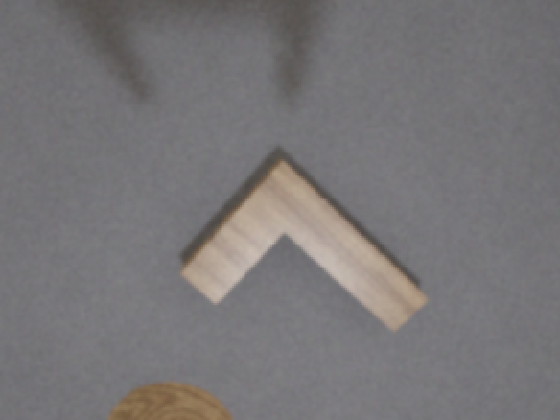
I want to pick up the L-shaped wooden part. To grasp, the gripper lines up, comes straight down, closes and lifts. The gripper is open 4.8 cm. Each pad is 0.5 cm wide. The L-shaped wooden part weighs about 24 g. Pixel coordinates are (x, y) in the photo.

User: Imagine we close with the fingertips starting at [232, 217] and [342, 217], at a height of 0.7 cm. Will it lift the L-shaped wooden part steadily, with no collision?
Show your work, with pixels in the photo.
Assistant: Way in: a finger hits the L-shaped wooden part at [231, 224].
Answer: No
